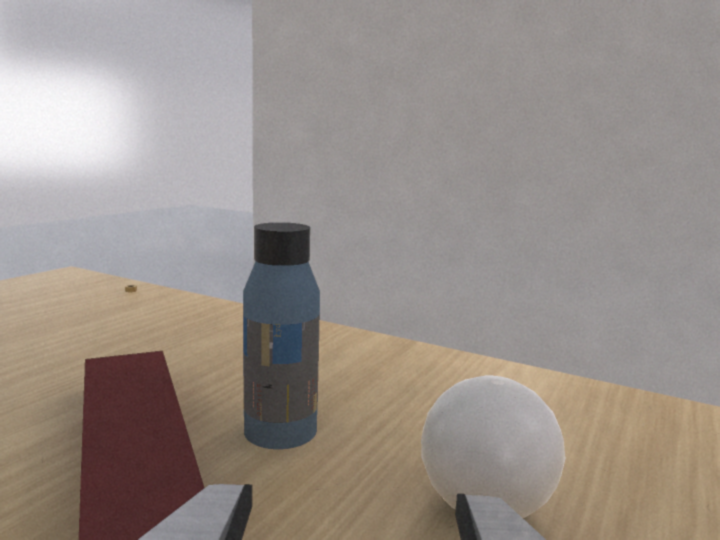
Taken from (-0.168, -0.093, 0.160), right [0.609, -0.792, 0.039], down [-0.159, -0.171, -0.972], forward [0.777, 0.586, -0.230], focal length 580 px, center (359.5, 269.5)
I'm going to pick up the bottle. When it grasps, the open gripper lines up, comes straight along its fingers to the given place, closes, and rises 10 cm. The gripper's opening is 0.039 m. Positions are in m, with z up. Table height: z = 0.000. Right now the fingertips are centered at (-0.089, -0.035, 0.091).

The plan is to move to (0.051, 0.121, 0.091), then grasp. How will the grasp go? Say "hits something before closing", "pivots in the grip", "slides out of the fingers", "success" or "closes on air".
success
